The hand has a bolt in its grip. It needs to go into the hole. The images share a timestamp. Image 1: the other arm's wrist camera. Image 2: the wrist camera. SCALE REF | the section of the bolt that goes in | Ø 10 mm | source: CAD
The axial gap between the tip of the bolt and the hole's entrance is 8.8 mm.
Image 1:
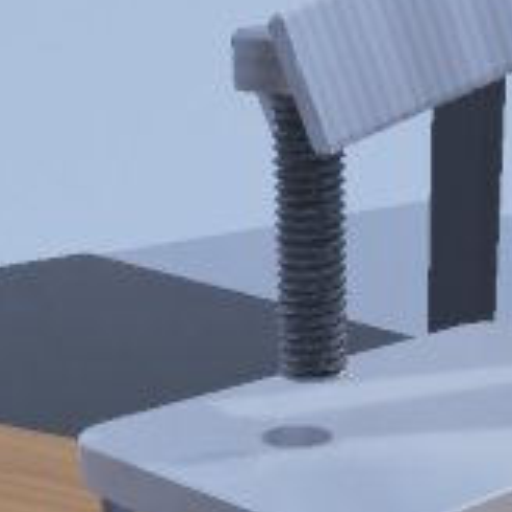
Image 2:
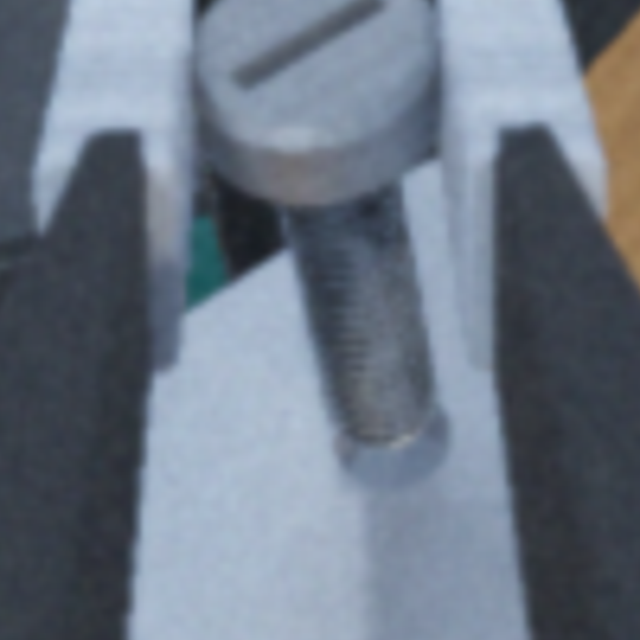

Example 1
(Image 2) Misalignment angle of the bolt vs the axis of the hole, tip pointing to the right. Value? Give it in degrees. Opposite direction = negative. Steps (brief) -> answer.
Tip at (382, 402)
30 mm back along its center line: (334, 166)
If it were straight, that would be at (334, 166)
The difference has a component of 0.0 px to the left
At about 13.0 px/mm, that's 0.0 / 13.0 = 0.0 mm
Its top leans asin(0.0 / 30) = 0° that way
So: 0

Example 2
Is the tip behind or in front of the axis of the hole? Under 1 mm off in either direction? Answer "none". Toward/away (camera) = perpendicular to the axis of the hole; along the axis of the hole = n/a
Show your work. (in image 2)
Image 2: tip at (382, 402), hole at (392, 436)
Image 1: tip at (313, 374), hole at (296, 436)
Let g be the gap along the axis, d the offset away from image 2's camera, and s the offset to the right in image 2
s ≈ -0.3 mm
In image 2 it looks 2.8 mm out along the axis: 0.57 g + 0.82 d = 2.8
In image 1 it looks 8.5 mm out along the axis: 0.95 g - 0.09 d + 0.29 s = 8.5
Solving: g = 8.8 mm, d = -2.7 mm
So: in front
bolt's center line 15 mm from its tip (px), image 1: (311, 264)
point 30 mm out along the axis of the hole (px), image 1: (290, 217)
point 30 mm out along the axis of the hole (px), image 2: (347, 213)
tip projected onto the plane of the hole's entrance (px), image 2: (394, 464)
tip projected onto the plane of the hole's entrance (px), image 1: (314, 434)

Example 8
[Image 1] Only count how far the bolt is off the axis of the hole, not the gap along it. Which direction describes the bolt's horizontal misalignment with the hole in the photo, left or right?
Right
